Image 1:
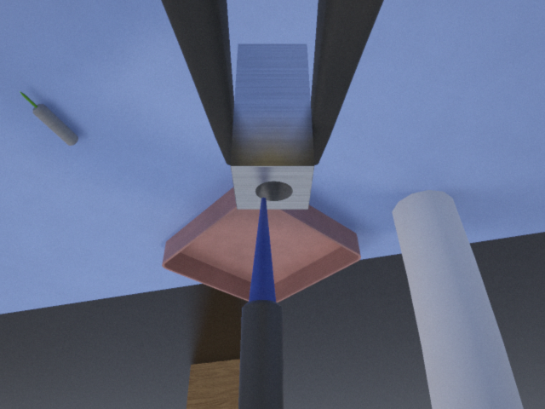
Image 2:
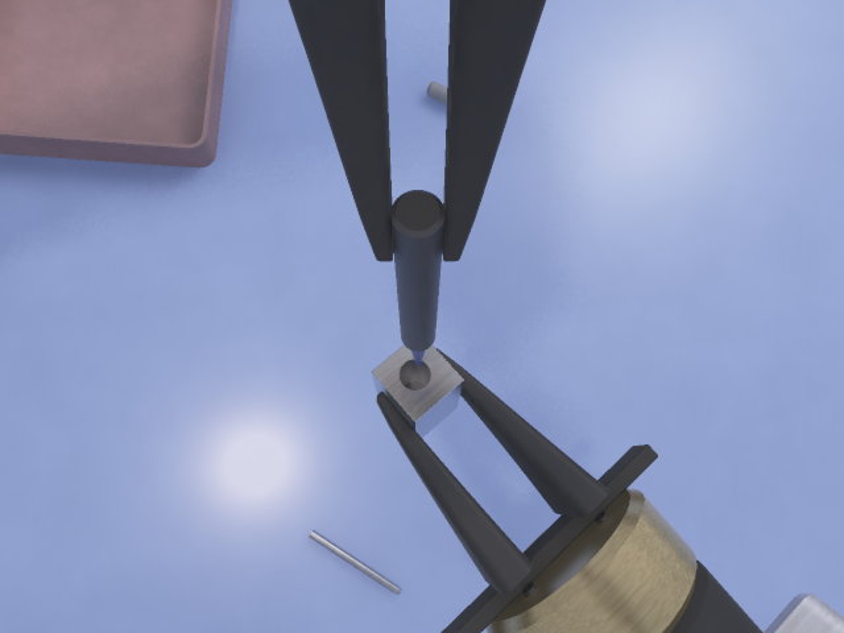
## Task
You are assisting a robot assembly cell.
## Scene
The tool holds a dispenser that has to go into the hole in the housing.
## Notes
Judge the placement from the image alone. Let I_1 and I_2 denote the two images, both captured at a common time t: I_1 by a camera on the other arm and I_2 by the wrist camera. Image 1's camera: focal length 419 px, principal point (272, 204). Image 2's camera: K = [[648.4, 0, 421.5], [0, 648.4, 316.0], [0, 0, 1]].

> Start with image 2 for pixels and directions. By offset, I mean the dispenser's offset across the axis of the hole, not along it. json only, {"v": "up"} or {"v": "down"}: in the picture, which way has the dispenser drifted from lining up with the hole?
{"v": "up"}

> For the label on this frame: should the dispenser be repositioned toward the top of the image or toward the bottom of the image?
Bottom

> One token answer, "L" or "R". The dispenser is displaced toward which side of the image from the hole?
R

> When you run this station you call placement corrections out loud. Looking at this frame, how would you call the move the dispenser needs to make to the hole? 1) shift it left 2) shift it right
1

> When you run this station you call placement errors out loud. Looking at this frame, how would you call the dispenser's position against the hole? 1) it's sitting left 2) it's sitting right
2
